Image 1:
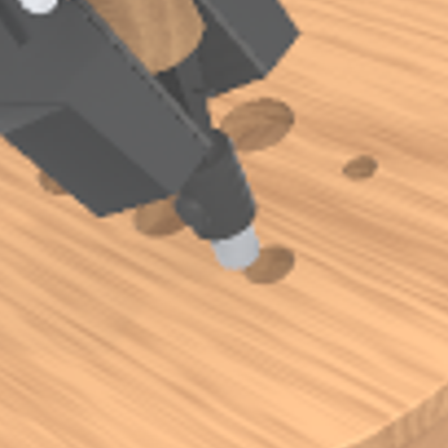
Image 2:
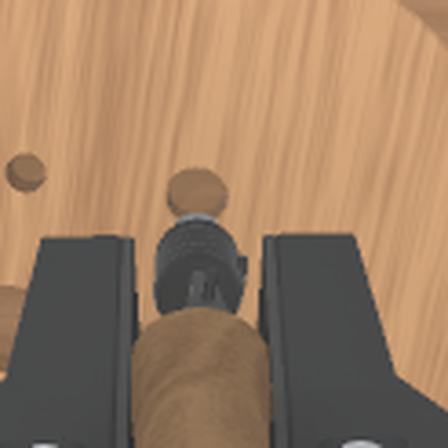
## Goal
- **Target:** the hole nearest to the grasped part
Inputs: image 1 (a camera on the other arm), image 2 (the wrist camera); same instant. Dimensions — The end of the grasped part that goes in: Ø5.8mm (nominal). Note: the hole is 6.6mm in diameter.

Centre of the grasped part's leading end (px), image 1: [239, 253]
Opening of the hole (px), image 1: [268, 263]
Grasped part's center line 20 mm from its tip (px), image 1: [193, 141]
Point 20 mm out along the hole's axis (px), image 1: [227, 149]
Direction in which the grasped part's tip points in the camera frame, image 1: [0.29, 0.71, 0.64]
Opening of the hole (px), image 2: [196, 198]
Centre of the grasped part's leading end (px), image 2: [196, 236]
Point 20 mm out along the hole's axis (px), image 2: [195, 255]
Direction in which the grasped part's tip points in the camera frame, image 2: [-0.02, -0.38, 0.92]
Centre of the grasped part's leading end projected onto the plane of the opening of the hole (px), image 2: [196, 235]
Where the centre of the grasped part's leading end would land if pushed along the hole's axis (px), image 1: [240, 254]

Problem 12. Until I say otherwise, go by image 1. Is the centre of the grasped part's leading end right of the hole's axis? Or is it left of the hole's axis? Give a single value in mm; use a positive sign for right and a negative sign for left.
-3

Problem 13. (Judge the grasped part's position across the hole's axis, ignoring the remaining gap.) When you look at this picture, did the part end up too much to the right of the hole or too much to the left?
left

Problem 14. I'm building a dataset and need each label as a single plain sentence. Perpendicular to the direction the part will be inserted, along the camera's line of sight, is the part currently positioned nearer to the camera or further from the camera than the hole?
It is positioned further from the camera.

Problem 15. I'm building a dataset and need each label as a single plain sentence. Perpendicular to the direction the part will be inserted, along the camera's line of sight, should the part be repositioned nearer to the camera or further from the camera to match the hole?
It should be repositioned nearer to the camera.

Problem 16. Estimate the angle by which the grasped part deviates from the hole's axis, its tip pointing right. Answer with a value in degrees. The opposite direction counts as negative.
2

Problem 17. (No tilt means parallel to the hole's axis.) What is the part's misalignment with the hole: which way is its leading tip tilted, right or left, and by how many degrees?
Right, 2 degrees

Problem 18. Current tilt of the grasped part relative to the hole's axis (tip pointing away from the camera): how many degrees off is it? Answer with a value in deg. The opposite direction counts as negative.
-1

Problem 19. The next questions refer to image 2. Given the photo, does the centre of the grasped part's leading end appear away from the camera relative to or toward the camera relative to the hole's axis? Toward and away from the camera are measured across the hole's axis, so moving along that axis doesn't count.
Away

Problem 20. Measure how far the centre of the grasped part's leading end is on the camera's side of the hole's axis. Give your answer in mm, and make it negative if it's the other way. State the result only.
-4
